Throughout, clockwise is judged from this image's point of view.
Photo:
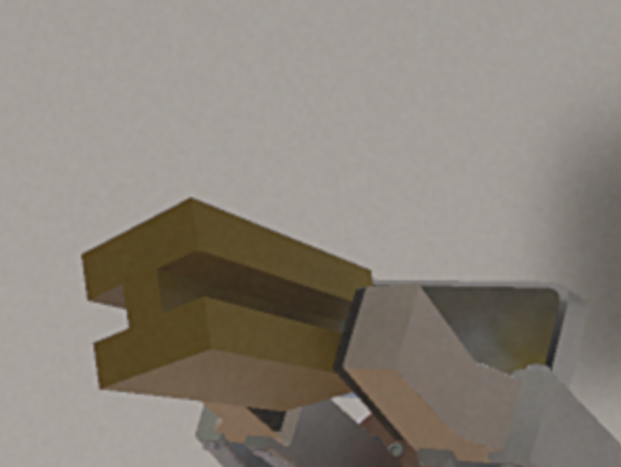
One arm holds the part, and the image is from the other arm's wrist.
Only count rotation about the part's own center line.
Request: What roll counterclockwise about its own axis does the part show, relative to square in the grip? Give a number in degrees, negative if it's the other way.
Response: +16
